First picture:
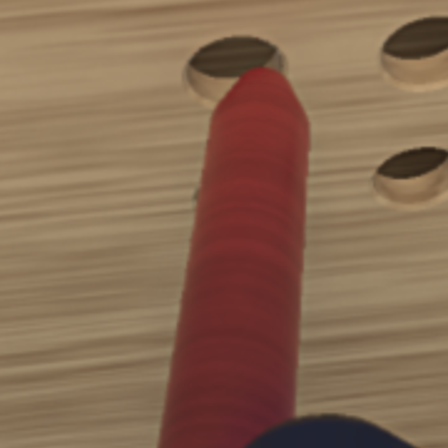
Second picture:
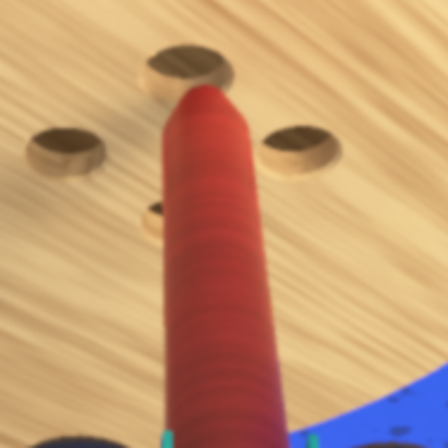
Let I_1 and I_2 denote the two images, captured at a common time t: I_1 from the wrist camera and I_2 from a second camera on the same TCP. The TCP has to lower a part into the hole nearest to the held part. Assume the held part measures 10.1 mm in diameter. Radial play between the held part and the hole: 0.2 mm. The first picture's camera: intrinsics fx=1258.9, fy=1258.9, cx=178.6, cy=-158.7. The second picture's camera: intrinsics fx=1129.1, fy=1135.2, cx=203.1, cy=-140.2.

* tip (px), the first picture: x=263, y=90
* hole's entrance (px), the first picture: x=235, y=74
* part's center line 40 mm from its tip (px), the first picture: x=229, y=413
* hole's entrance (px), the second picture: x=186, y=77
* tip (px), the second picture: x=203, y=105
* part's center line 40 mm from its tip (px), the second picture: x=222, y=382
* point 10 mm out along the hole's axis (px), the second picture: x=188, y=147
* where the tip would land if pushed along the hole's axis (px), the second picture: x=202, y=86
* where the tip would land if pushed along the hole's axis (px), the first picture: x=260, y=70

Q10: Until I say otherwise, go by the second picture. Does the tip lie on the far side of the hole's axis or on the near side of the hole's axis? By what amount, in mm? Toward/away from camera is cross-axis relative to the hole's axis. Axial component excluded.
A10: far side, 1.8 mm

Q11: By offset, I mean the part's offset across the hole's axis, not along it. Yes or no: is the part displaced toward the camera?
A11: No

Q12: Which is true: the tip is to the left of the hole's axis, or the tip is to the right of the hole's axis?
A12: right

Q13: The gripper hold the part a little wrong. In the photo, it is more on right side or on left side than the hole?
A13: Right side

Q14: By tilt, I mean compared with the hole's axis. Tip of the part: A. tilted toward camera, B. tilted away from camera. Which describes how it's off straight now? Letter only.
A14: B
